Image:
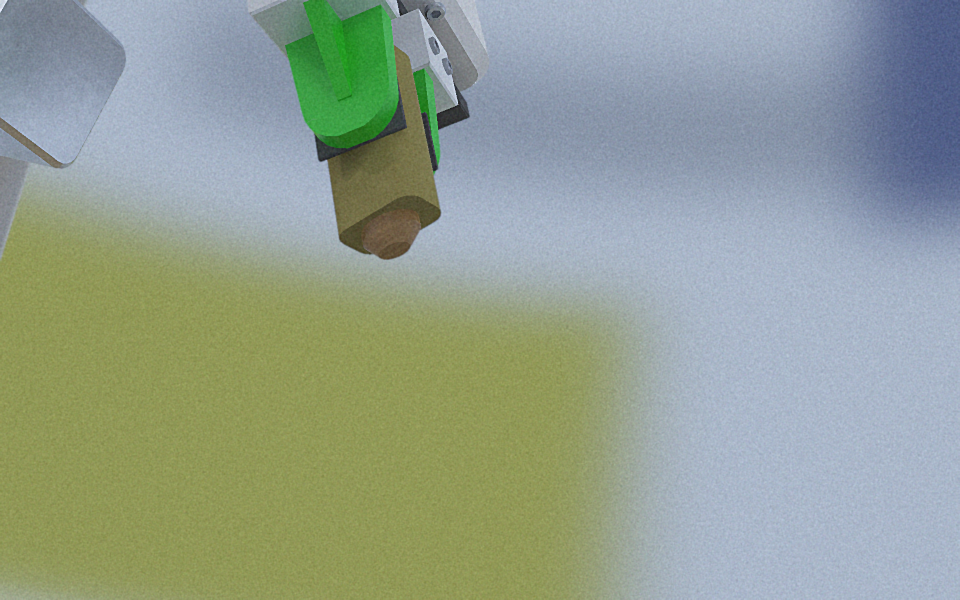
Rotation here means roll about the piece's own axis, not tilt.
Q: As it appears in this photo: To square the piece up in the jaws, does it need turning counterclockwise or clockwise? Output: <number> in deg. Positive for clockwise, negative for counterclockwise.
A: +15
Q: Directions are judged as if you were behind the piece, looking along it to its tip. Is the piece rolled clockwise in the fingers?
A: yes
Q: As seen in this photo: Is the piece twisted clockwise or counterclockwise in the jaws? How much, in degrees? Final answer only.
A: 15 degrees counterclockwise
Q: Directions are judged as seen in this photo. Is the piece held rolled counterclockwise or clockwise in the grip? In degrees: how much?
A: 15 degrees counterclockwise
